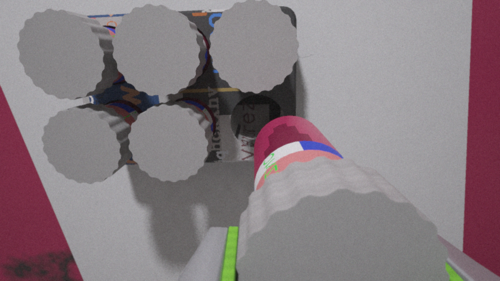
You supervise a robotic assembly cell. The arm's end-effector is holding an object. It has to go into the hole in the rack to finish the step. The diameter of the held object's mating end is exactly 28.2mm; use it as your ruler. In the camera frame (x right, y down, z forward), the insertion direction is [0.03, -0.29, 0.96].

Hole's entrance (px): (257, 121)
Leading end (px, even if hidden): (288, 149)
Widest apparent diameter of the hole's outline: 54 px
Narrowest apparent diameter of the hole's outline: 53 px
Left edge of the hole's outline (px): (230, 121)
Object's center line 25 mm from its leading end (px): (298, 173)
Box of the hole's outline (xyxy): [230, 94, 284, 147]
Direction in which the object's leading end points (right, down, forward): [0.01, -0.29, 0.96]

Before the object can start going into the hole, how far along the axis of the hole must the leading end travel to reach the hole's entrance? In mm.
Can't tell exactly when looking along the axis: about 44 to 61 mm. A look from the side would settle it.
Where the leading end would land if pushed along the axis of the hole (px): (280, 122)

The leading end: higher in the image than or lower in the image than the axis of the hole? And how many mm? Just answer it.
0 mm

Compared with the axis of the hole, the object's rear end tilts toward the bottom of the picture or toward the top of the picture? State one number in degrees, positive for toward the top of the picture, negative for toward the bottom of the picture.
0.2

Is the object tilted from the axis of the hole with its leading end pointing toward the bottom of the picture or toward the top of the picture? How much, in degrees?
0.2° down
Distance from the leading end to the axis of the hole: 13 mm
